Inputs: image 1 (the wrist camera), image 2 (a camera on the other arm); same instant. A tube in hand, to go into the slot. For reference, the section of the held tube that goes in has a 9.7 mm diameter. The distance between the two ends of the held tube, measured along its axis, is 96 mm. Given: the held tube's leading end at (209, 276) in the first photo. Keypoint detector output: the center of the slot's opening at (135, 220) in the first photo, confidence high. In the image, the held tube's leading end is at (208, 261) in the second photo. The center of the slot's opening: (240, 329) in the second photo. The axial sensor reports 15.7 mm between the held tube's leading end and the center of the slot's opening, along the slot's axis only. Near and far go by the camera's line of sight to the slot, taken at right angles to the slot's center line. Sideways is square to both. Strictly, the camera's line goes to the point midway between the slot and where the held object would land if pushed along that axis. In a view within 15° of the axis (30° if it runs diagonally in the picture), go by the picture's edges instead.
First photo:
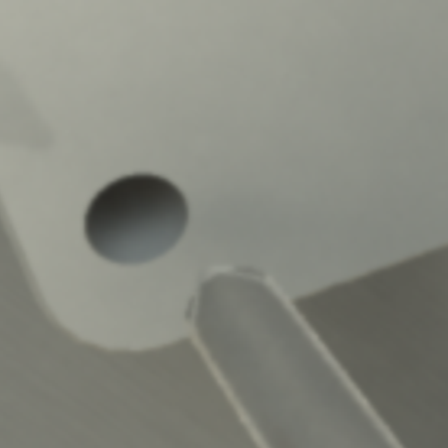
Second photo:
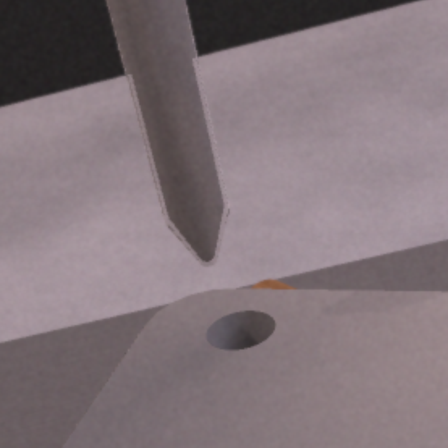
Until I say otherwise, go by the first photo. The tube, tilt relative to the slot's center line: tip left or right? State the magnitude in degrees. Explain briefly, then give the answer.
Tip at (209, 276)
30 mm back along its center line: (305, 415)
If it were straight, that would be at (273, 437)
The difference has a component of 37.8 px right
At about 11.86 px/mm, that's 37.8 / 11.86 = 3.2 mm
Its tail end leans asin(3.2 / 30) = 6° that way, so its tip points left
Final answer: 6° left
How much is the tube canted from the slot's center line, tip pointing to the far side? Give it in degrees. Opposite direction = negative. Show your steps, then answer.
If it were straight, the tube would be seen about 31° from end-on
It's seen about 30° from end-on
Its tail end leans 31 - 30 = 1° to the near side, so its tip points to the far side
Final answer: 1
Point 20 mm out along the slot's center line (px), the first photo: (166, 309)
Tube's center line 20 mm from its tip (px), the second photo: (181, 146)
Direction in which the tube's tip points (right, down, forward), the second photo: [0.10, 0.80, 0.59]
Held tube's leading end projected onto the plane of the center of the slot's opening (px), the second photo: (227, 347)
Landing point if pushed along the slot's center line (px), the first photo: (181, 207)
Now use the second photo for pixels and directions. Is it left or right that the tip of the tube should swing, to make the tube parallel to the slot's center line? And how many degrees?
1° left
